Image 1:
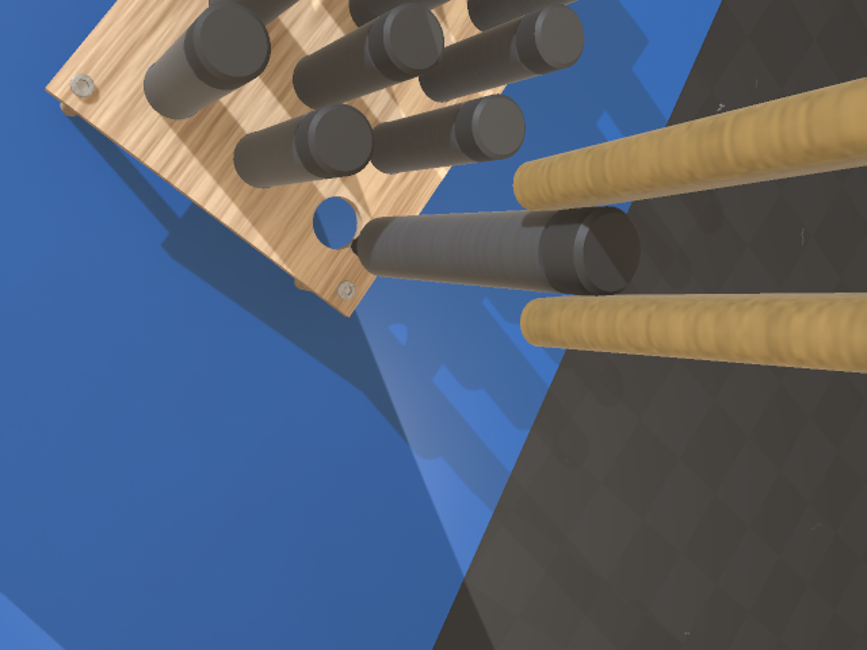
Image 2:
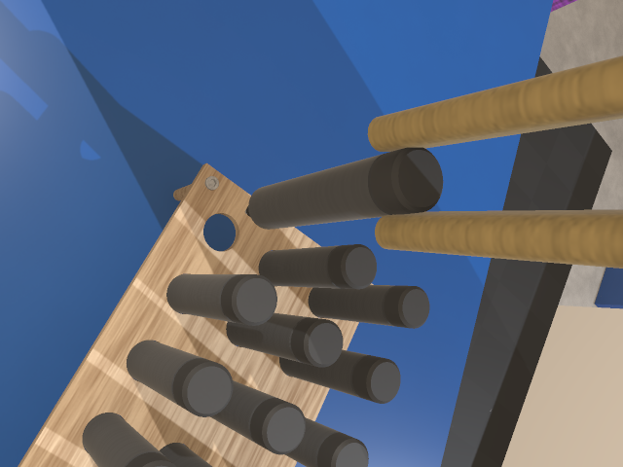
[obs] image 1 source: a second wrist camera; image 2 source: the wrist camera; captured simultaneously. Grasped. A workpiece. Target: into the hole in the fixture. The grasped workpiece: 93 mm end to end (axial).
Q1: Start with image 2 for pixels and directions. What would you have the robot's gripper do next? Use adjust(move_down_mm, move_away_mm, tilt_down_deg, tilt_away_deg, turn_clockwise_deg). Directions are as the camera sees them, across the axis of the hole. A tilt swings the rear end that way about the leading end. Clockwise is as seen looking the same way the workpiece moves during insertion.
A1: adjust(5.6, -3.7, -1, 3, 0)

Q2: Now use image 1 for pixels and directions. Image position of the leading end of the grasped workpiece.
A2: x=351, y=246

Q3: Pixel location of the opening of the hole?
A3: x=337, y=223

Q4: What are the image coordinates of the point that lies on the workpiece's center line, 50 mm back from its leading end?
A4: x=459, y=248

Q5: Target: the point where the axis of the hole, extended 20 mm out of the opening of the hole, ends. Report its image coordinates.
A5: x=367, y=223

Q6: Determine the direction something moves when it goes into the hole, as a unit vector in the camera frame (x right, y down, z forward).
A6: [-0.48, -0.11, 0.87]

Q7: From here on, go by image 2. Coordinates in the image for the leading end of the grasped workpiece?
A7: x=246, y=212

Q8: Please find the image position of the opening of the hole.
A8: x=221, y=232

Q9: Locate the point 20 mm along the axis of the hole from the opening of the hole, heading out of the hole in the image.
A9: x=244, y=228

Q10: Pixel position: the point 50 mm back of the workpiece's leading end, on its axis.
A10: x=318, y=198

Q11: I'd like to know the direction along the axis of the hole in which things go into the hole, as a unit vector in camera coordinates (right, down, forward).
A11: [-0.54, 0.06, 0.84]

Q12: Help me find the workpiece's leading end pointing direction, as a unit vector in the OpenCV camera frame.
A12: [-0.50, 0.04, 0.87]

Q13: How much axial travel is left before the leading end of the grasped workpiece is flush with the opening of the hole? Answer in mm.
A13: 17 mm

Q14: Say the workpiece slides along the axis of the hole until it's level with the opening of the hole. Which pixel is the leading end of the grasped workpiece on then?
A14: x=227, y=216

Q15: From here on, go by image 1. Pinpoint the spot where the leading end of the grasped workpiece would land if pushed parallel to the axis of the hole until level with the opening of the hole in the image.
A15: x=327, y=244
